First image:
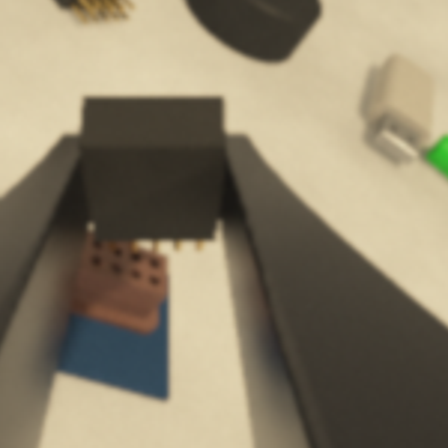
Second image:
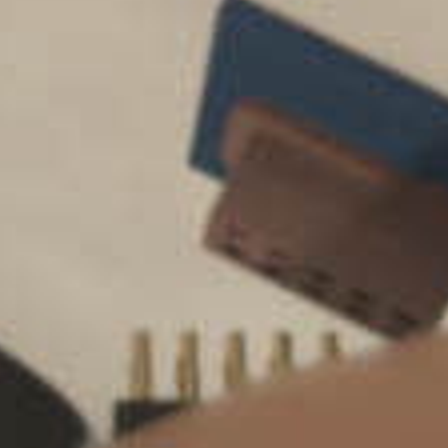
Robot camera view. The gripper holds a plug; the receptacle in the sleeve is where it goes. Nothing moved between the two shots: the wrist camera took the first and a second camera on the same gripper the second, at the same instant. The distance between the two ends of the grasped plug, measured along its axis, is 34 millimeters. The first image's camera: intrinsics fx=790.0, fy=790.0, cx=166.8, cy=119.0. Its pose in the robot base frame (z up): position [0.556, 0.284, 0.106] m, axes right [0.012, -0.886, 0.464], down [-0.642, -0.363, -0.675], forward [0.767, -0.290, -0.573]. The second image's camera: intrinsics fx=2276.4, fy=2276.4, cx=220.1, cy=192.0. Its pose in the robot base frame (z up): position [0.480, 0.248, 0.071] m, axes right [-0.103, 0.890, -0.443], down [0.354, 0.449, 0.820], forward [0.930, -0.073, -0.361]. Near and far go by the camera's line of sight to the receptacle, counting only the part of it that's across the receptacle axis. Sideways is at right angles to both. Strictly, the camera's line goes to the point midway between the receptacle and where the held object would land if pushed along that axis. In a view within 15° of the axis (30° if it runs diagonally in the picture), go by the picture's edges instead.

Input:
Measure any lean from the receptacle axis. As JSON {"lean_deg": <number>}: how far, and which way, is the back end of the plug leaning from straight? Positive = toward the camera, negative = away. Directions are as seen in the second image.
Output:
{"lean_deg": 18}
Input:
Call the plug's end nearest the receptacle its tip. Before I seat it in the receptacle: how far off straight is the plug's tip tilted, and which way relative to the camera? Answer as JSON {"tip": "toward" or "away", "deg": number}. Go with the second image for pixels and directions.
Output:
{"tip": "away", "deg": 18}
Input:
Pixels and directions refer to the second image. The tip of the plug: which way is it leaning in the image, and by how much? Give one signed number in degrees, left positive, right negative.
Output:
26°
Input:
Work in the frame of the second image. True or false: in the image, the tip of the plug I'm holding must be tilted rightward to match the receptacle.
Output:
True
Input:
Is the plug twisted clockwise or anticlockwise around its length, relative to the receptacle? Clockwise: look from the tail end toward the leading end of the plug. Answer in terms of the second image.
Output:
Anticlockwise
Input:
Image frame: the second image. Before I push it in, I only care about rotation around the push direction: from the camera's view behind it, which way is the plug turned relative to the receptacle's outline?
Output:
Counterclockwise
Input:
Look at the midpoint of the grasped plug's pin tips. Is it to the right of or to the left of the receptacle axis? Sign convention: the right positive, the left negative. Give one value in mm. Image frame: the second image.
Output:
-3
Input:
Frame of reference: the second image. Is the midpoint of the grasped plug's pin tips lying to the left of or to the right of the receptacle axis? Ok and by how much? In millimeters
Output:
Left, 3 mm
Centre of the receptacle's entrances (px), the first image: [117, 258]
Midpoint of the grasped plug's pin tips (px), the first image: [156, 237]
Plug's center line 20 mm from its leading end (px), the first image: [154, 175]
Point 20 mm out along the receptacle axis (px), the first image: [173, 182]
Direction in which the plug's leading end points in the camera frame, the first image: [0.00, 0.56, 0.83]
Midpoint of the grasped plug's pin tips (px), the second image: [233, 347]
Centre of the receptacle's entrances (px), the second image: [317, 284]
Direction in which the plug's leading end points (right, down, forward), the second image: [-0.04, -0.80, 0.59]
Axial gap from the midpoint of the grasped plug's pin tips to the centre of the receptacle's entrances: 7 mm
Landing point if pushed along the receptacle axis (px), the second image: [276, 265]
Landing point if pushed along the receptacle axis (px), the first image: [135, 264]
